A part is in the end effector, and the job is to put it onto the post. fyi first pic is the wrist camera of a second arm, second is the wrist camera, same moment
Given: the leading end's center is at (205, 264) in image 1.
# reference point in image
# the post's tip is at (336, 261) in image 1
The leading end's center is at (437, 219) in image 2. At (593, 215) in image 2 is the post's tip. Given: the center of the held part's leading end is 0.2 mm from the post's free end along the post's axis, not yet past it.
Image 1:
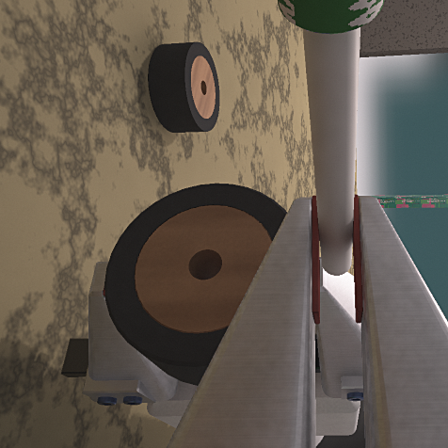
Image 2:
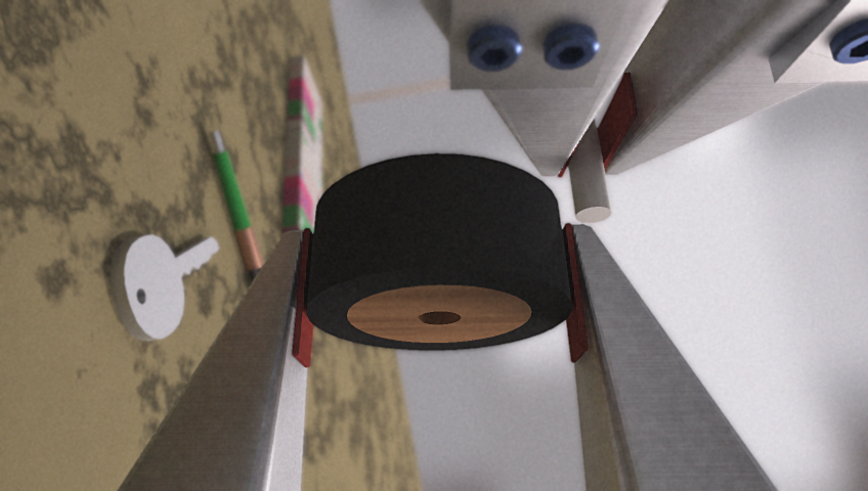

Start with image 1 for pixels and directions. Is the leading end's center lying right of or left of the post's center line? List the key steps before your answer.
Leading end at (205, 264), post at (336, 261)
Gap along the axis ≈ 0.2 mm
Pushed straight on, it lands at (205, 264)
Its miss has a component of 126.9 px left
Scale that way ≈ 4.48 px/mm
Offset = 126.9 / 4.48 = 28.3 mm
Answer: left
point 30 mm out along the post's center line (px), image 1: (337, 308)
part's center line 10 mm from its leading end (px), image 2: (438, 268)
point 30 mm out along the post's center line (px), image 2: (618, 374)
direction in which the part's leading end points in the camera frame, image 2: [-0.02, -0.90, 0.43]
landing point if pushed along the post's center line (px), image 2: (437, 218)
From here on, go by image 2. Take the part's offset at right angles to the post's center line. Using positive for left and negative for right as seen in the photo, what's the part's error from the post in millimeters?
+29.3 mm
